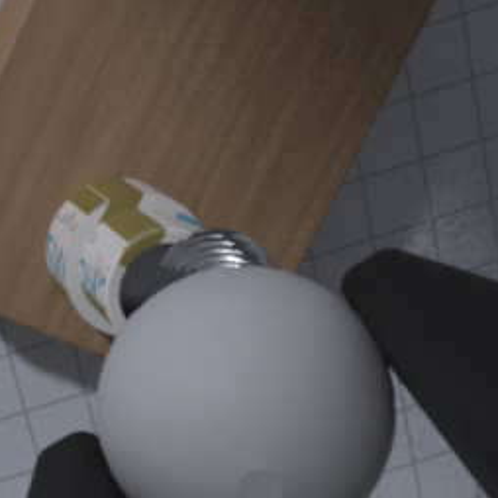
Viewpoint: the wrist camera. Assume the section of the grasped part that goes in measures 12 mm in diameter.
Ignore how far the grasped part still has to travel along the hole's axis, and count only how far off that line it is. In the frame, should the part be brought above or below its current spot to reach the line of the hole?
Below
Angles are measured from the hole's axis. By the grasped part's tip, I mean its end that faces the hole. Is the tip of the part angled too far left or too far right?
Too far right
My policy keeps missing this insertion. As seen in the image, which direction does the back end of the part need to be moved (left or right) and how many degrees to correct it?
Right, 13.7 degrees
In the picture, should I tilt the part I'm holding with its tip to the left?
Yes
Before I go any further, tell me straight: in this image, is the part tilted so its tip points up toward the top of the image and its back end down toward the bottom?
Yes
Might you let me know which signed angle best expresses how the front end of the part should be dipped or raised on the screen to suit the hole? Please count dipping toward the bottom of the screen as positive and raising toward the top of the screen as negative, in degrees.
+9.9°
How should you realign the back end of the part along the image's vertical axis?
Tilt it up
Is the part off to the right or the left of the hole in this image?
The left
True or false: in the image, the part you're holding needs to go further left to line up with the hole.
False
